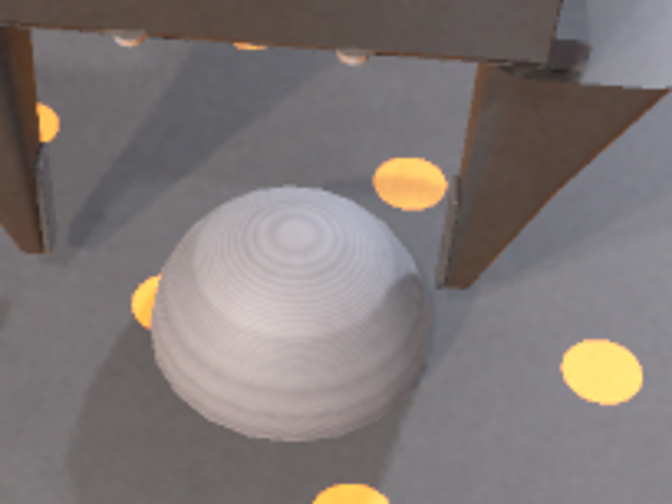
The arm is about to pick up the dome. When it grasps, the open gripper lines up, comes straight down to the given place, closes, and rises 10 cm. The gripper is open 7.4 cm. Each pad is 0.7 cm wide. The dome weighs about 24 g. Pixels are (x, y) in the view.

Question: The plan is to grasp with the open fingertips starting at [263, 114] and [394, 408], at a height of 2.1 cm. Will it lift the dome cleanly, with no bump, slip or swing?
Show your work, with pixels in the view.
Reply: Way in: clear.
The fingers overlap it by 0.6 cm from their tips.
They meet a corner or a slope.
That's too steep for friction to hold.
Answer: No.
